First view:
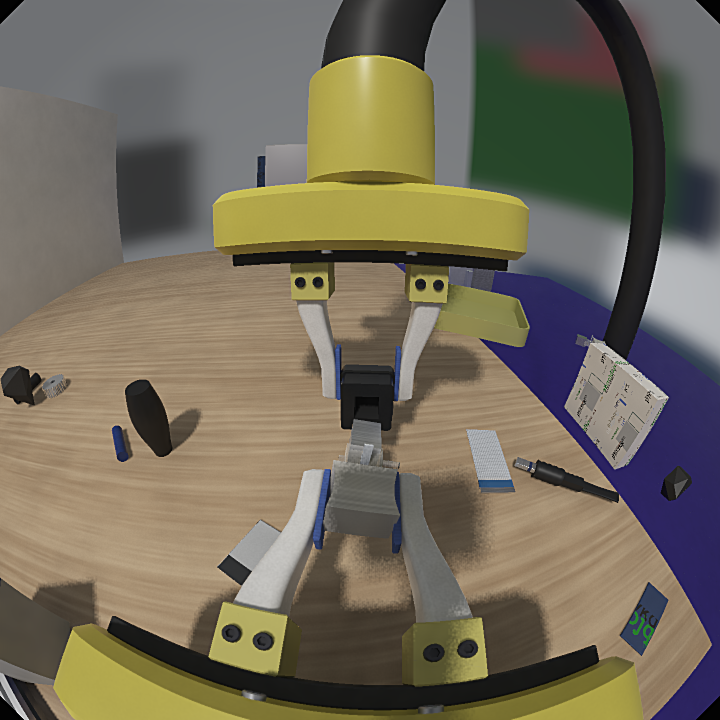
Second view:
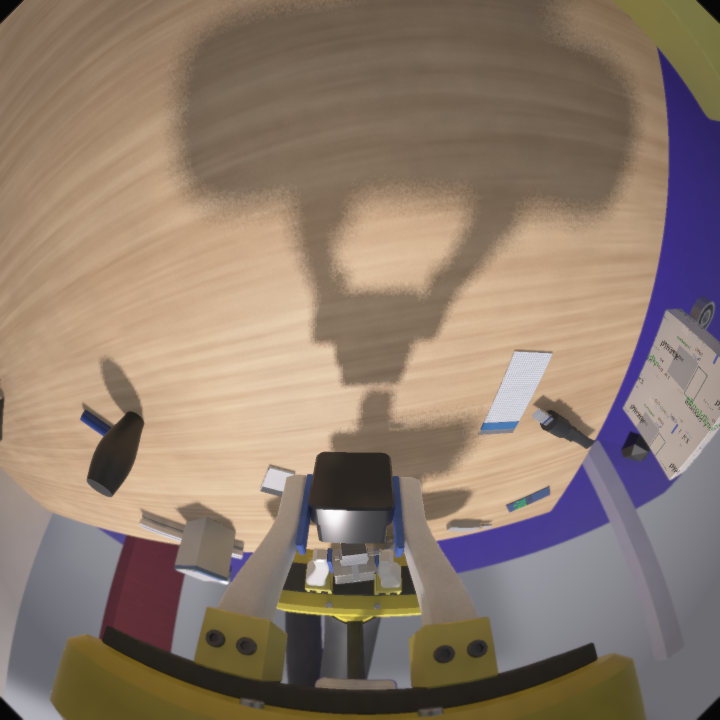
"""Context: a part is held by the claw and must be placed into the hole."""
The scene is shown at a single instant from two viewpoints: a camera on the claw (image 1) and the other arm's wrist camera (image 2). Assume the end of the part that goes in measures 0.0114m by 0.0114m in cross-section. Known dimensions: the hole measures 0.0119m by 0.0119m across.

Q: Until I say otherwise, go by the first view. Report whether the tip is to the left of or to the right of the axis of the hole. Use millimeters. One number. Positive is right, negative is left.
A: 0.0
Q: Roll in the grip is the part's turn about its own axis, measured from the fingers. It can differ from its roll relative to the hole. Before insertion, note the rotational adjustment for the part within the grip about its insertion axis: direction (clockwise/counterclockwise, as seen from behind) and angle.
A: Counterclockwise, 9°
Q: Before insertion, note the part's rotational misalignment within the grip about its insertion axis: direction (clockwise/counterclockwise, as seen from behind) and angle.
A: Clockwise, 9°
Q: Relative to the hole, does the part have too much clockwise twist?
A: Yes.
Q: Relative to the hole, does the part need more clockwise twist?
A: No.
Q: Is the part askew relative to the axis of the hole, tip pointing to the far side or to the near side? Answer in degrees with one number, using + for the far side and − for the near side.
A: -10
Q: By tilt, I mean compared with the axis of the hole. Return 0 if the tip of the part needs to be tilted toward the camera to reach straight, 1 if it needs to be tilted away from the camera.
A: 1
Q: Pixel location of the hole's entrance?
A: (366, 407)
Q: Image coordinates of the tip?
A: (365, 430)
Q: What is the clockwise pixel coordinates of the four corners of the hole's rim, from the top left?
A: (354, 396), (379, 397), (378, 419), (354, 418)
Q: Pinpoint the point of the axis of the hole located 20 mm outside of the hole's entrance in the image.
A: (365, 429)
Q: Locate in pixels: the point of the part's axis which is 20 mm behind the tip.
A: (362, 465)
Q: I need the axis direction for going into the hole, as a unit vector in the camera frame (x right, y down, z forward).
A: [0.05, -0.30, 0.95]
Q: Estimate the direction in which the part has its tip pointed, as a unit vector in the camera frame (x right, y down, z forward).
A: [0.05, -0.47, 0.88]
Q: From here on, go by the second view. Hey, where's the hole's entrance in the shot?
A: (352, 517)
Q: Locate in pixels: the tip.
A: (353, 544)
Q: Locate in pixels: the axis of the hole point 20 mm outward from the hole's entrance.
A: (353, 542)
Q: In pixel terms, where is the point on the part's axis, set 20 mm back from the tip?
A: (353, 557)
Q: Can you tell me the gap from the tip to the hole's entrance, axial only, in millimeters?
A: 21.6
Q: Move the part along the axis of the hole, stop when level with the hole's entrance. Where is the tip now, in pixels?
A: (352, 517)
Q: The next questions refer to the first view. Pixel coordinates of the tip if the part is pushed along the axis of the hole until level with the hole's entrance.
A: (366, 407)
